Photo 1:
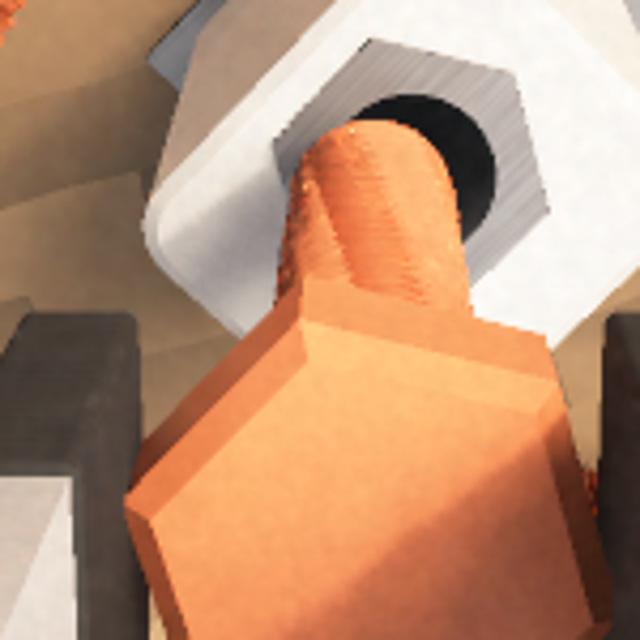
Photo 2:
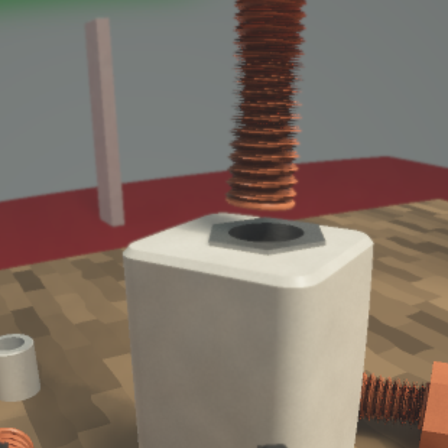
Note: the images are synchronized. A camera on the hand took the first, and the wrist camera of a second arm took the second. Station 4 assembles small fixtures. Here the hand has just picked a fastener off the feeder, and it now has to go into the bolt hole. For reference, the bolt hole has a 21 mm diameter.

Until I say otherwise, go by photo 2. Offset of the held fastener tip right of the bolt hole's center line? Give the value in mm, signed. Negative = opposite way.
-1.7
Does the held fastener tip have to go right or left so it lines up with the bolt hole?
Right
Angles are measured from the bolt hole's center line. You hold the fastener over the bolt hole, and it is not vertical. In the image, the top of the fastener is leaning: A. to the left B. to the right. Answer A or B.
B
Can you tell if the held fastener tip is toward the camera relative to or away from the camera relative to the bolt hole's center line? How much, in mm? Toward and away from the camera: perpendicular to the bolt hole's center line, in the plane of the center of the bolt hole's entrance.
Away, 4.5 mm
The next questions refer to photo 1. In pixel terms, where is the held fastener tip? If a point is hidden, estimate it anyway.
(372, 199)
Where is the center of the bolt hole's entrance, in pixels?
(411, 178)
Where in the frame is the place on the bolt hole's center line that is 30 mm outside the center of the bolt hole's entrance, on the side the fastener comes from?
(416, 258)
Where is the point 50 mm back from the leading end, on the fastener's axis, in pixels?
(372, 308)
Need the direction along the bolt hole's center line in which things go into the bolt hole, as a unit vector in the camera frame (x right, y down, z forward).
[0.00, -0.43, 0.90]
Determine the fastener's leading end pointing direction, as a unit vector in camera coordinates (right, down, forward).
[0.00, -0.35, 0.94]
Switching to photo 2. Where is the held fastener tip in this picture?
(260, 203)
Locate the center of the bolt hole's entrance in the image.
(266, 231)
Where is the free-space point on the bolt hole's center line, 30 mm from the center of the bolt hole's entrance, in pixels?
(264, 122)
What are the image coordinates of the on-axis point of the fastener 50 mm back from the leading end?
(269, 23)
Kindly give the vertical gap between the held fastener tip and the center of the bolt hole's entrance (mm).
6.9 mm
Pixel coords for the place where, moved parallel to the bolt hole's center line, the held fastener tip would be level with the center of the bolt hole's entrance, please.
(260, 227)
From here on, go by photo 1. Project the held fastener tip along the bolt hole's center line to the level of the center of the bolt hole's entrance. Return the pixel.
(372, 182)
